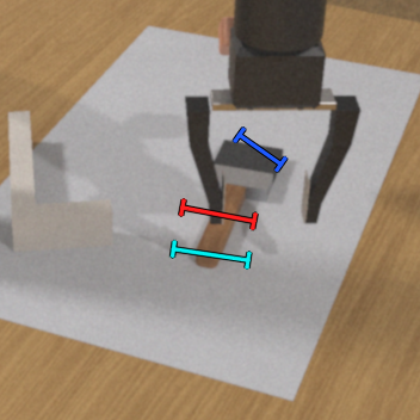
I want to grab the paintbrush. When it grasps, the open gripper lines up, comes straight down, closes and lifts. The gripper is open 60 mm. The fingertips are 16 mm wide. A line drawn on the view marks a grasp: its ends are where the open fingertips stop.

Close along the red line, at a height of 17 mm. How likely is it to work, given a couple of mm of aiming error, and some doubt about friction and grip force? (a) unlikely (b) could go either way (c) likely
a
